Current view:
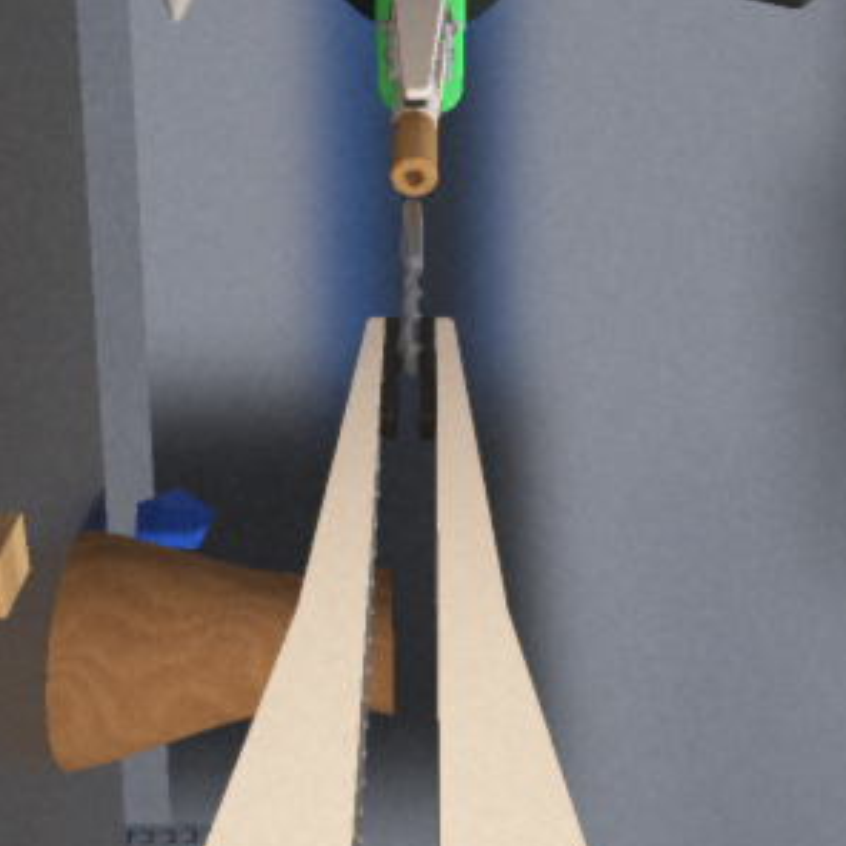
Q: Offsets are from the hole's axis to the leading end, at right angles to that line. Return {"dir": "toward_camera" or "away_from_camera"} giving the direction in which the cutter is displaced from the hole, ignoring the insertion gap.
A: {"dir": "away_from_camera"}
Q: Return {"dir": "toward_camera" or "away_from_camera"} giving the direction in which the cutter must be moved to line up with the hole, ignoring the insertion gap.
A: {"dir": "toward_camera"}
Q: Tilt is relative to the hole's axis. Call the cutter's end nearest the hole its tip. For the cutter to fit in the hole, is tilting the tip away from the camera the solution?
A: No
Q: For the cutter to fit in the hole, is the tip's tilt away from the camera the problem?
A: Yes
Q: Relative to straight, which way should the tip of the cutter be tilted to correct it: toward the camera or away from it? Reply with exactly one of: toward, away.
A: toward
